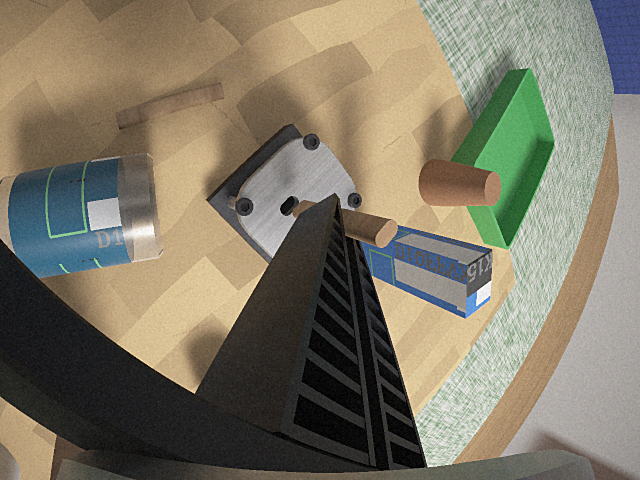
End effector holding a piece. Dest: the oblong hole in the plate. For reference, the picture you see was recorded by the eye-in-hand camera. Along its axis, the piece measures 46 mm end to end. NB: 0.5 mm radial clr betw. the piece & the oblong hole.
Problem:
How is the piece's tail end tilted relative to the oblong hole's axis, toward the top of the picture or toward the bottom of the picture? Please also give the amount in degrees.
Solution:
0 degrees
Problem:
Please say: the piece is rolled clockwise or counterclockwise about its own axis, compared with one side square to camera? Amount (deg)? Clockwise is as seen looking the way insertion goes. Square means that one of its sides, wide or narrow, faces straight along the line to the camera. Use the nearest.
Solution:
31 degrees clockwise
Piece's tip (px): [301, 209]
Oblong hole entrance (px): [289, 205]
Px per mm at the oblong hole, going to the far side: 2.4
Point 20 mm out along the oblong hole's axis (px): [314, 212]
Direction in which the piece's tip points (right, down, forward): [-0.50, -0.19, 0.85]
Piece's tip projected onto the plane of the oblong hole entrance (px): [290, 206]
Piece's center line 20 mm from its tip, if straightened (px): [329, 217]
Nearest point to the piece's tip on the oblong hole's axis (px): [300, 208]
